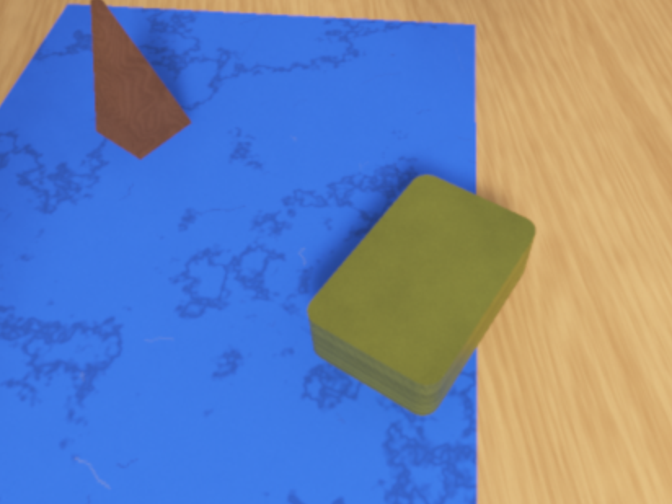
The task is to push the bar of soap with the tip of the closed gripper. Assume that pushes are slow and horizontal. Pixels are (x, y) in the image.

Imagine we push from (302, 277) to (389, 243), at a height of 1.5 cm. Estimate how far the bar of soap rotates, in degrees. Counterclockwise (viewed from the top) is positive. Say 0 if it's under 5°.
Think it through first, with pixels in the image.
In the image, it goes mostly right.
The center of mass is at (425, 286).
The push's line passes above the center of mass.
Pushing right, above the center of mass, turns it clockwise.
Answer: -15
